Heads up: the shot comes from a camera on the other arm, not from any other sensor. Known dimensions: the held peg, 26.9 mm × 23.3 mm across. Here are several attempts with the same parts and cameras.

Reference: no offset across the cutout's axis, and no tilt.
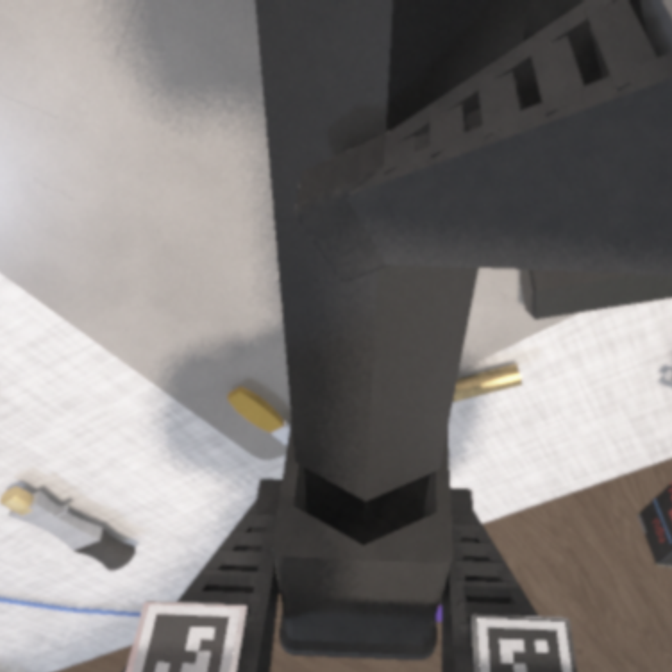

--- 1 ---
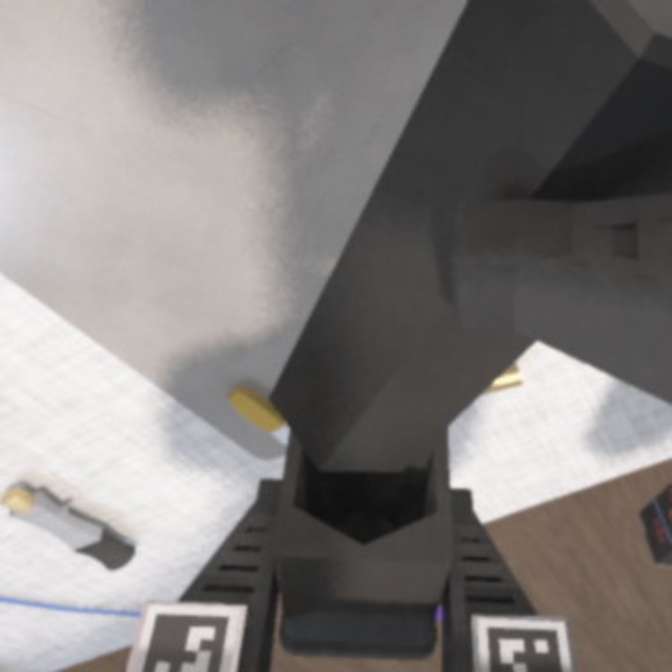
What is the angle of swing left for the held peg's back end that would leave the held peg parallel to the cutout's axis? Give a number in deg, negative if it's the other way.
19
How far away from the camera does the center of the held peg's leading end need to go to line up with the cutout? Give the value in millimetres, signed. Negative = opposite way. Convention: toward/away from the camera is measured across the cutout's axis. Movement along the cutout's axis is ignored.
-0.5
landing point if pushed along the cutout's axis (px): (348, 472)
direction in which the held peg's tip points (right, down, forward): [-0.39, 0.42, 0.82]

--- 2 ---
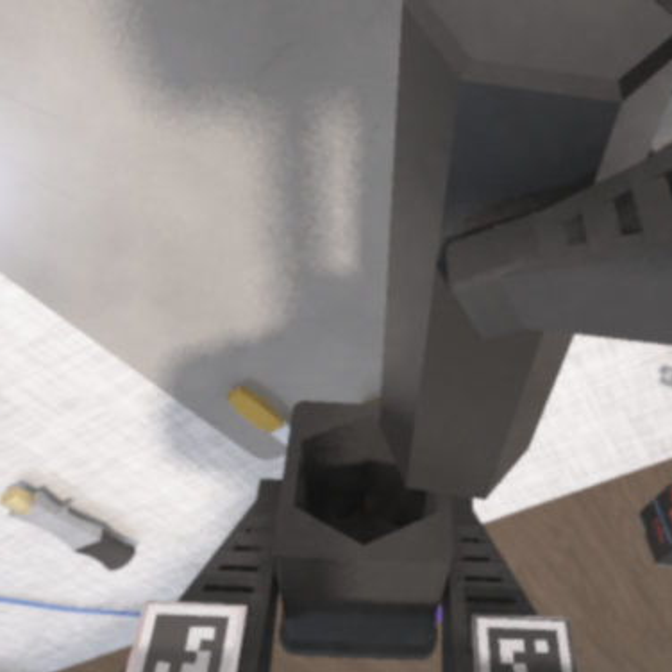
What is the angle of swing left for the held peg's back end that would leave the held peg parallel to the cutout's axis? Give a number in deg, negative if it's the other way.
0
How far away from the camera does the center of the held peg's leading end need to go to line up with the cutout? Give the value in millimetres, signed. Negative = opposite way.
-5.9
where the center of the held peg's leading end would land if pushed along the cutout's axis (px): (448, 460)
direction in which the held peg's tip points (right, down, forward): [-0.06, 0.55, 0.83]

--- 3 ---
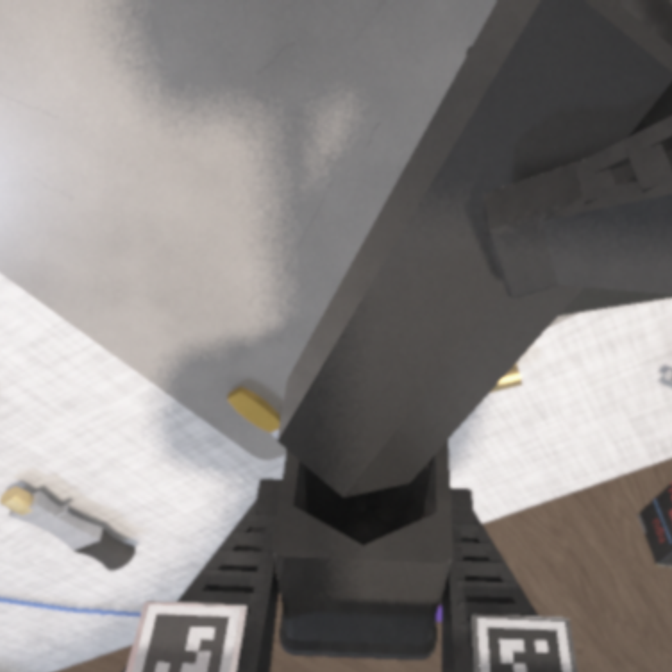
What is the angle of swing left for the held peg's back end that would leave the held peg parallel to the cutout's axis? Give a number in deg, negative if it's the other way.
23
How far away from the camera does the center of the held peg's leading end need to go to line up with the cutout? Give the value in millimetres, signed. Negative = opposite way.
-0.5
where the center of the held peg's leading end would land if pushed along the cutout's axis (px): (344, 472)
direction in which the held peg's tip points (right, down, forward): [-0.46, 0.58, 0.68]

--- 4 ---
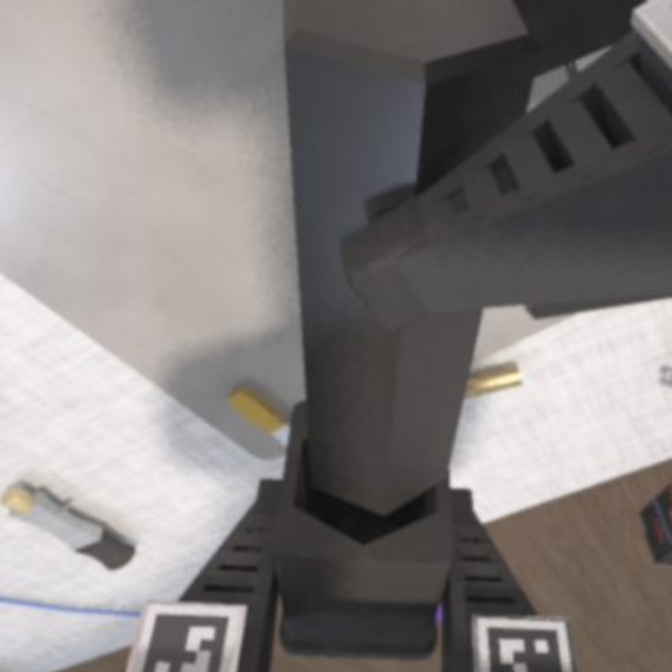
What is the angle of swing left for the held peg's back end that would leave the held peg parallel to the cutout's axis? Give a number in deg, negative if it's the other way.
0
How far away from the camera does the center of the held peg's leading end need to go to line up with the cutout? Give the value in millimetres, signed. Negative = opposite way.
-1.9
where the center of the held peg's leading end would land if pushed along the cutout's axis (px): (375, 467)
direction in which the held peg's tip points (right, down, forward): [-0.07, 0.61, 0.79]

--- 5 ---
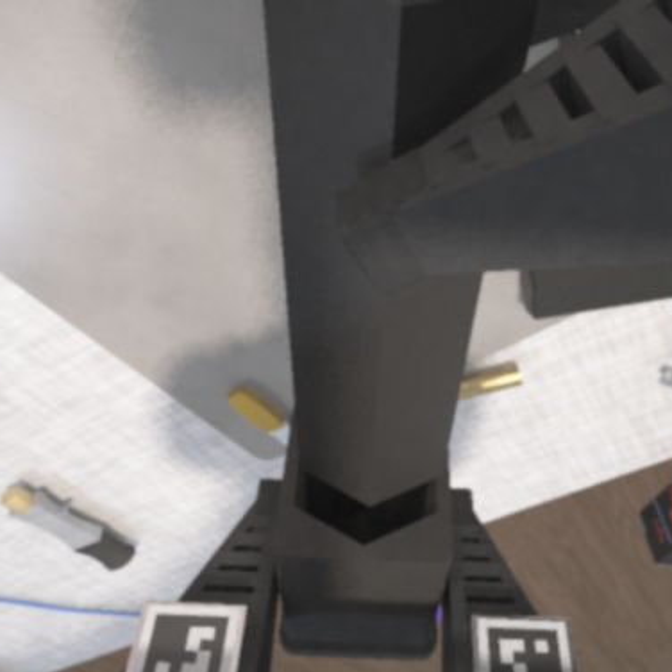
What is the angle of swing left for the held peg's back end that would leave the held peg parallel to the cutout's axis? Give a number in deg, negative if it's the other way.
0
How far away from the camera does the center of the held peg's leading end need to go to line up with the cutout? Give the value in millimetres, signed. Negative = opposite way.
0.2
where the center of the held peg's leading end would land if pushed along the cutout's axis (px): (370, 476)
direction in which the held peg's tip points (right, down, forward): [-0.07, 0.63, 0.78]

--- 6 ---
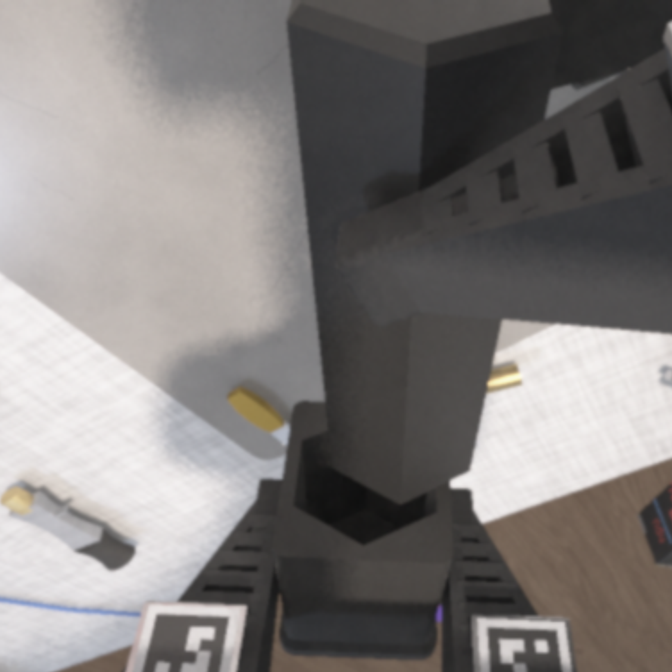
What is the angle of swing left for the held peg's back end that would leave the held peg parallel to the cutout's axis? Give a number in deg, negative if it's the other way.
-2
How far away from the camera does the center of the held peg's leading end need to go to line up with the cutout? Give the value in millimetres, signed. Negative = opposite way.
-2.9
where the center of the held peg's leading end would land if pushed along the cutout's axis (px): (398, 465)
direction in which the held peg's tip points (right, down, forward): [-0.03, 0.57, 0.82]
